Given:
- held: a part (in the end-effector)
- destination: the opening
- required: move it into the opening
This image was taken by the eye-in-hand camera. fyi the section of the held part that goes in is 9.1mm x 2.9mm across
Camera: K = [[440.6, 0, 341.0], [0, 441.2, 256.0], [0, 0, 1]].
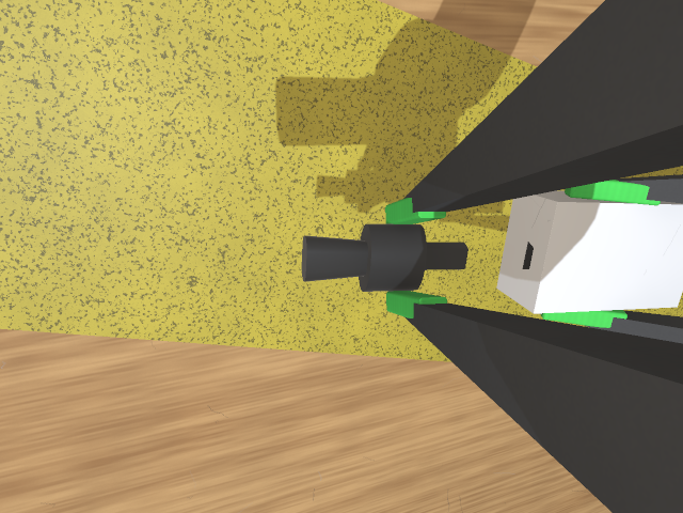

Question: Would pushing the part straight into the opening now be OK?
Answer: Yes. It's lined up and straight, so slide it straight in.
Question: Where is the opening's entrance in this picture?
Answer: (528, 257)
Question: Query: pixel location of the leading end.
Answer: (464, 257)
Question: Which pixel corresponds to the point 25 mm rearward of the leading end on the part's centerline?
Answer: (389, 258)
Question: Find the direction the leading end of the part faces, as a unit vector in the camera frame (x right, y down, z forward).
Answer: [0.97, -0.01, 0.23]
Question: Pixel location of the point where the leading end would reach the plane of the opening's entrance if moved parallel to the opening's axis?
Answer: (528, 256)
